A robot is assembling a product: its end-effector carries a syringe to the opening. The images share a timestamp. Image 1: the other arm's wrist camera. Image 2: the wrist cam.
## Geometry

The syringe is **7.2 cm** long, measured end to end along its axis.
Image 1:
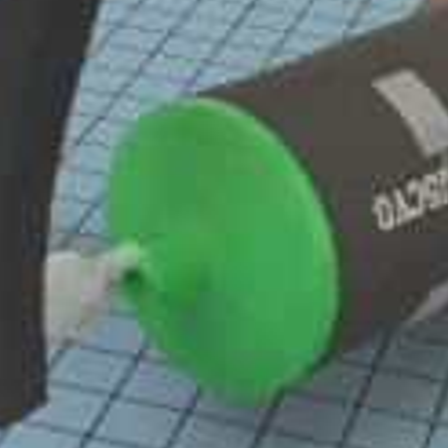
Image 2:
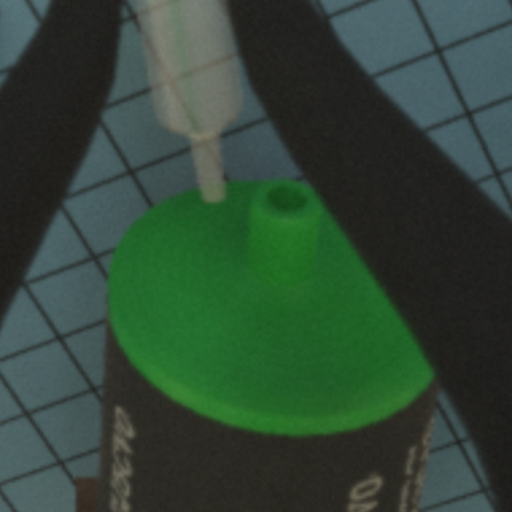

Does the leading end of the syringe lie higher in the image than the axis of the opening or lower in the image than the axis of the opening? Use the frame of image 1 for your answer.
Higher
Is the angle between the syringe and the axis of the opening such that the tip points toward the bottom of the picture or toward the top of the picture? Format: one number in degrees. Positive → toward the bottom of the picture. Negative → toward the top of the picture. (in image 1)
-7
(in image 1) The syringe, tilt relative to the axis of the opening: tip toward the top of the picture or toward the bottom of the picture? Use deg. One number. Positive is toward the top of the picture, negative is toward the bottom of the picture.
7
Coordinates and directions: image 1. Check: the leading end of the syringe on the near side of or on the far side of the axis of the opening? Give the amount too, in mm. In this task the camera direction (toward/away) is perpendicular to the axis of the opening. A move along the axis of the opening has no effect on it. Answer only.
17.6 mm to the near side
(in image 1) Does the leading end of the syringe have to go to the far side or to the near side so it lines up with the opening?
Far side
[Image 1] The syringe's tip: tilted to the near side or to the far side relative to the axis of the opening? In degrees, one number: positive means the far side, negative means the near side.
9
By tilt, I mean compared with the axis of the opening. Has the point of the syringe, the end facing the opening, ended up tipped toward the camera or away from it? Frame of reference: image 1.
Away from it
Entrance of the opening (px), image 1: x=134, y=285
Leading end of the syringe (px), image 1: x=134, y=251
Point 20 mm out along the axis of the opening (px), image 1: x=28, y=330
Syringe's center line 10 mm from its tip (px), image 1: x=89, y=279
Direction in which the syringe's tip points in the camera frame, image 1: [0.60, -0.44, 0.67]
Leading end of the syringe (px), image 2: x=213, y=194
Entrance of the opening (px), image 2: x=286, y=198
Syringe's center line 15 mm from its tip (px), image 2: x=196, y=92
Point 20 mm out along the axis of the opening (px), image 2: x=300, y=70
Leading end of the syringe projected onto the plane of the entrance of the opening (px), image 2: x=207, y=270
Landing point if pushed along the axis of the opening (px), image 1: x=196, y=225
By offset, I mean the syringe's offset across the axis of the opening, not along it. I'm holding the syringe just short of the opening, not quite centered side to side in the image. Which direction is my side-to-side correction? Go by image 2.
Rightward.
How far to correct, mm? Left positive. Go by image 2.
-9.0 mm
